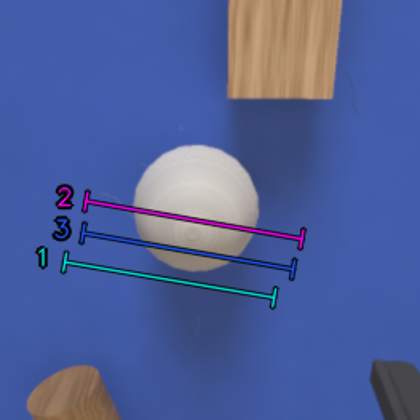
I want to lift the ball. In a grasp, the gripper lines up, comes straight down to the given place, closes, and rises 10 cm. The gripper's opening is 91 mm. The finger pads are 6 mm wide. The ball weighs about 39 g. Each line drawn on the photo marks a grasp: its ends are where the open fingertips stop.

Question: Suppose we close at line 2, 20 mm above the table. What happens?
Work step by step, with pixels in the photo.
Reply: Open fingertips: (86, 201) and (301, 239)
Way in: clear.
The fingers overlap it by 29 mm from their tips.
Width at the pads: 49 mm
Once gripped, the pads press on it about 10° from head-on.
Weight: about 39 g
Center of mass: (196, 209), 7 mm horizontally from the middle of where it's gripped
The pads can hold that.
Answer: It's held firmly, and lifts cleanly.
